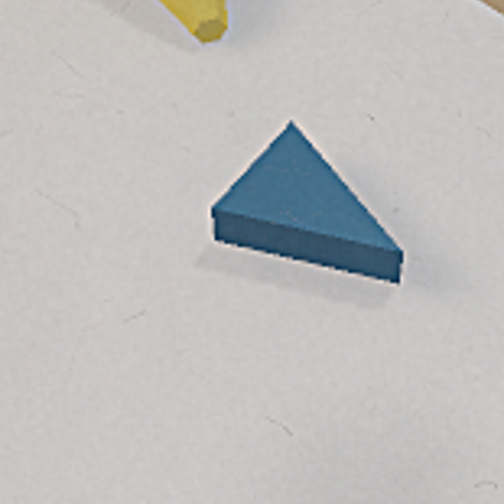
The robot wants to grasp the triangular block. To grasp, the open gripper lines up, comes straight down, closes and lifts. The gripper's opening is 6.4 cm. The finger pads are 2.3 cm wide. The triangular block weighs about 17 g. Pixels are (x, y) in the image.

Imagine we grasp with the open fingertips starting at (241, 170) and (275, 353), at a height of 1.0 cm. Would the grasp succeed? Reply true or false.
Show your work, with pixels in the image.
Way in: a finger hits the triangular block at (280, 149).
Answer: false
